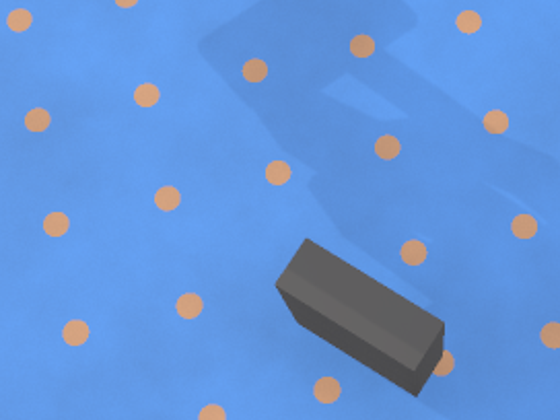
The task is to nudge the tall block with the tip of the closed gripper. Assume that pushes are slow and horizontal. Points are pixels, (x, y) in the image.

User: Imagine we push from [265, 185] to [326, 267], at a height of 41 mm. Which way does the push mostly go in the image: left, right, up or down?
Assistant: down

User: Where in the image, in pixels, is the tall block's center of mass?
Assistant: [365, 322]

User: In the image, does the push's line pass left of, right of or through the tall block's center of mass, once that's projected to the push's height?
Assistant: Through it

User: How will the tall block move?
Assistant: It slides along with almost no turn.
